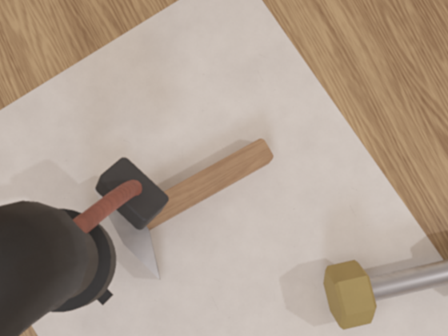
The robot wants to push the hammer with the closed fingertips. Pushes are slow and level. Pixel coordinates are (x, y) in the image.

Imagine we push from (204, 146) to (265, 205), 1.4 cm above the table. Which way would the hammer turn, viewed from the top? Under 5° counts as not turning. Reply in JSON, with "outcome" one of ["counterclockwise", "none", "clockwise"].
{"outcome": "clockwise"}
